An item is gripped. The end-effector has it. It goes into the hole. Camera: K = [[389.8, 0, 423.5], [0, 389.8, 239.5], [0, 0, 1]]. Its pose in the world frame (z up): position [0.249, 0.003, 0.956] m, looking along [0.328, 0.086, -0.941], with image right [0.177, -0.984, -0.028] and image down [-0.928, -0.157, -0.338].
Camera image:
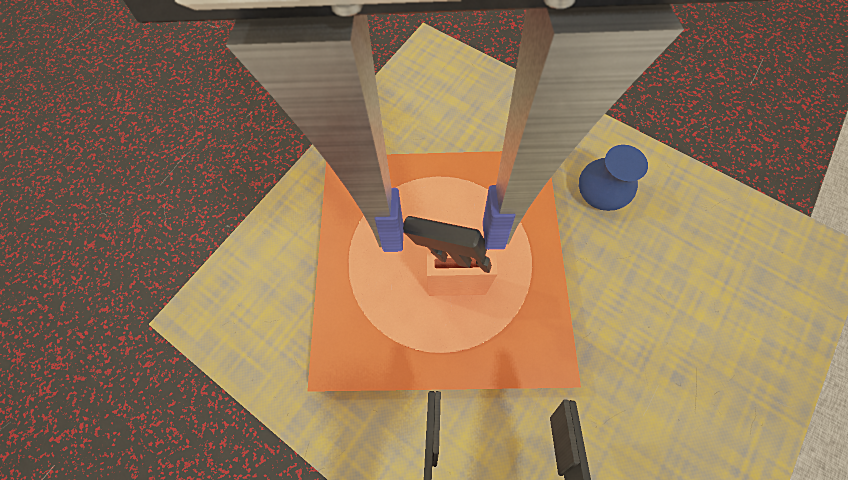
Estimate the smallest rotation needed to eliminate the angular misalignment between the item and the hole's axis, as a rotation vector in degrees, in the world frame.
[18, 1, 0]
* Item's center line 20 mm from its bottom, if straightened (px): (469, 248)
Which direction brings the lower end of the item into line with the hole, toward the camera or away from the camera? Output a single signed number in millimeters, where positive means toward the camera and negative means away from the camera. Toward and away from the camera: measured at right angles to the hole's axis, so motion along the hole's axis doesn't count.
-6
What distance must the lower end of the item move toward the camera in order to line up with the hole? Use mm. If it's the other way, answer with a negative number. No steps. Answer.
-6
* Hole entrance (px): (461, 262)
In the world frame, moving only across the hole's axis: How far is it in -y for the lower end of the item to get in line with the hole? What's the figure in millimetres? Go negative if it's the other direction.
-1
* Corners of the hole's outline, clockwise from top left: (434, 258), (488, 257), (489, 267), (434, 268)
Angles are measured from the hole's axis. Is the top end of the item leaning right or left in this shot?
Left.
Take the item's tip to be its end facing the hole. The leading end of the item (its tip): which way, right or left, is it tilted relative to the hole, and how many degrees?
Right, 18°
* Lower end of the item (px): (465, 263)
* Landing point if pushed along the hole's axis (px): (462, 274)
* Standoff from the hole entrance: 21 mm
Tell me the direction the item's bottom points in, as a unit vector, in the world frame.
[0.02, -0.32, -0.95]
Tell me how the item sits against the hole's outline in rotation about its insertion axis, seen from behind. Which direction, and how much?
Clockwise, 21 degrees
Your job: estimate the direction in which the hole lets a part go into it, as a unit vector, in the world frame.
[0.00, 0.00, -1.00]
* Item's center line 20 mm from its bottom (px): (453, 247)
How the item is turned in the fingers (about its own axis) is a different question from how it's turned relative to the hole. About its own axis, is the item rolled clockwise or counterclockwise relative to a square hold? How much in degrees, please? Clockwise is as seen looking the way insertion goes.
Clockwise, 21°
